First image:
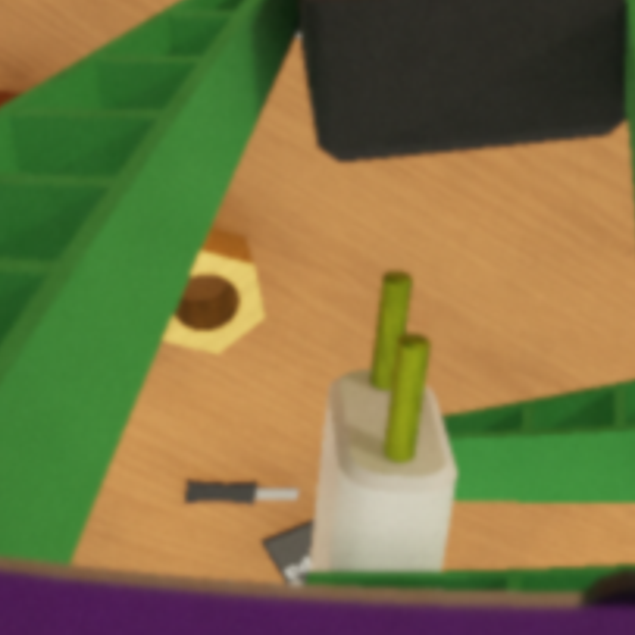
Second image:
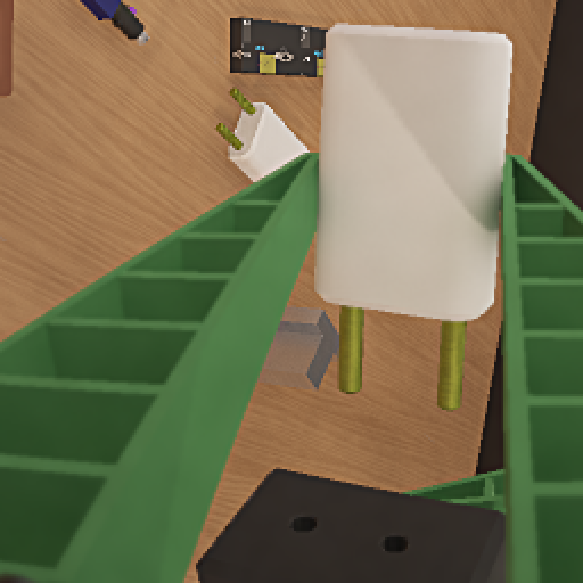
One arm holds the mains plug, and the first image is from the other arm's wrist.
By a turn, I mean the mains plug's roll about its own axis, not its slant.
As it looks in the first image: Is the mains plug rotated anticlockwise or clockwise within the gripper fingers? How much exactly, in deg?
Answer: Anticlockwise, 14°
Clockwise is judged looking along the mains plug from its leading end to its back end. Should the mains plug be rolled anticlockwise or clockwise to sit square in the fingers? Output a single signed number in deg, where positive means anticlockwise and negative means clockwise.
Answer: -14
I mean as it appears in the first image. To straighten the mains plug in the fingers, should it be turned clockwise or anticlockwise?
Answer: Clockwise
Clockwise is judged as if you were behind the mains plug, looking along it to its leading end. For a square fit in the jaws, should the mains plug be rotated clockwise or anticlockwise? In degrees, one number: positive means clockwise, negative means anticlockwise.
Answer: -14
